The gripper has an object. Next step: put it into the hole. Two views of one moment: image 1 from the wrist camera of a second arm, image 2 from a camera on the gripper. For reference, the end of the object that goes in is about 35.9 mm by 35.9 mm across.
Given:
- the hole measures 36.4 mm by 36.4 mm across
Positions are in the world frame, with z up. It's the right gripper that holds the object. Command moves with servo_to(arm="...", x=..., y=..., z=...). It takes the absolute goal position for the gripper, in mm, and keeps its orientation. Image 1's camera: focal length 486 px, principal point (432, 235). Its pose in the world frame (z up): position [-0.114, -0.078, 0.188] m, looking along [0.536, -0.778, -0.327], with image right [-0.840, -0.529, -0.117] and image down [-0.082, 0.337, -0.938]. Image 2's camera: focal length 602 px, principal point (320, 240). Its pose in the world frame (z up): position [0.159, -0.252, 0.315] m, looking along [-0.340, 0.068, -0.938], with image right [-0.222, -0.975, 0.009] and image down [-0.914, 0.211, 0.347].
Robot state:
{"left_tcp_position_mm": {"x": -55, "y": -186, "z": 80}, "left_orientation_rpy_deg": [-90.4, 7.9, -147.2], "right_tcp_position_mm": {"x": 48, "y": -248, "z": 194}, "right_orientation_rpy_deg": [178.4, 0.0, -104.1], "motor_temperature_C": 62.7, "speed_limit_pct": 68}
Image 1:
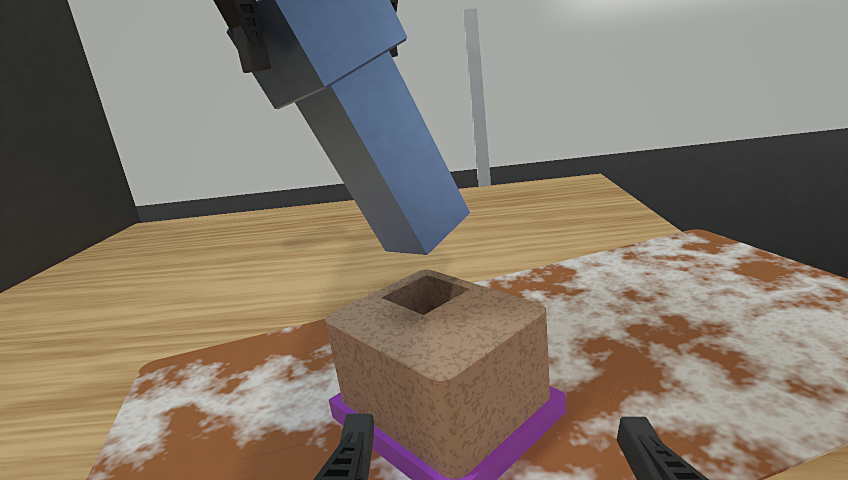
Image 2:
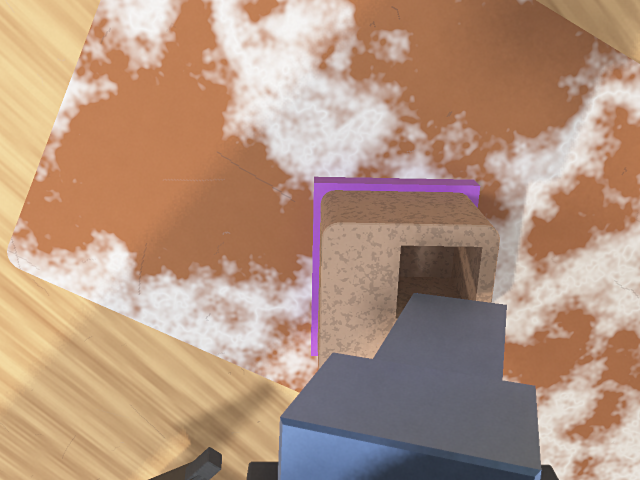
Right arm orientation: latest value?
[178.4, 0.0, -104.1]
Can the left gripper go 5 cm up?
servo_to(arm="left", x=-55, y=-186, z=130)
